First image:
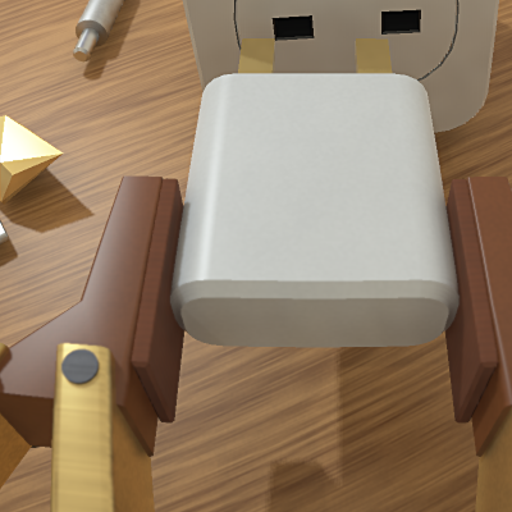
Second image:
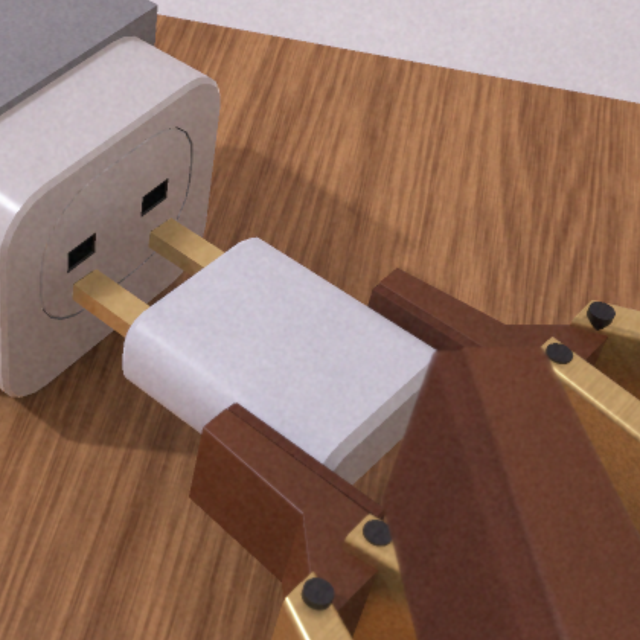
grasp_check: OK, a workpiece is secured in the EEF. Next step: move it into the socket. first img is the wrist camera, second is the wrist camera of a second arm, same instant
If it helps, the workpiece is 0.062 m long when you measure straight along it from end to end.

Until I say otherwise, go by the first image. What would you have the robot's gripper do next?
Twist the workpiece 3.8° counterclockwise, as seen from its back end. Shift the workpiece 7 mm right. Then push it straight in.
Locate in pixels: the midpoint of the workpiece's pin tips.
[315, 44]
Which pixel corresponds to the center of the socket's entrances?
[347, 25]
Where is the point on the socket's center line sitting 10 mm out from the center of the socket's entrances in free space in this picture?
[349, 55]
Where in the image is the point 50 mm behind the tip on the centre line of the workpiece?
[314, 256]
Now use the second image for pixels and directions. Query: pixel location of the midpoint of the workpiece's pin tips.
[121, 256]
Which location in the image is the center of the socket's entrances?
[118, 224]
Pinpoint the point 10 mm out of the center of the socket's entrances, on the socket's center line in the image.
[156, 249]
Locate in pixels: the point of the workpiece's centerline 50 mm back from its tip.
[330, 399]
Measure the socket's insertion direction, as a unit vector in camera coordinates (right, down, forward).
[-0.70, -0.49, 0.51]
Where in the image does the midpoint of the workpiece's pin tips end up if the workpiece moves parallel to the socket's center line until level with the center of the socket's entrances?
[96, 240]
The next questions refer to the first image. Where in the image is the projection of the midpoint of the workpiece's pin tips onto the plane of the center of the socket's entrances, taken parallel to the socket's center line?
[314, 25]
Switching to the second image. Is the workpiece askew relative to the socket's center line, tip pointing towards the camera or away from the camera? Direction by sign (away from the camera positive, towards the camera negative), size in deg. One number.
0.5
